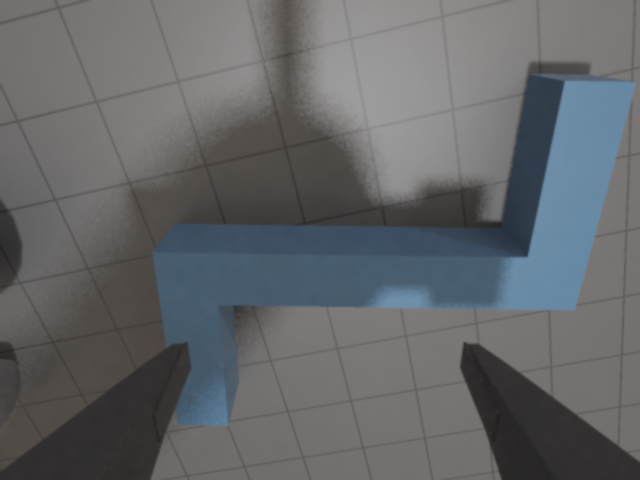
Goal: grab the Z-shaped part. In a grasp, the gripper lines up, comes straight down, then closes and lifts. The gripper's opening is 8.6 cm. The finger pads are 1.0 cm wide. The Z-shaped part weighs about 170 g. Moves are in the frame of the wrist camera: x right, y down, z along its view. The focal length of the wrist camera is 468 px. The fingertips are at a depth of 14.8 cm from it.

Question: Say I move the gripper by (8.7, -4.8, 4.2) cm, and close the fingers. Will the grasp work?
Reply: Yes
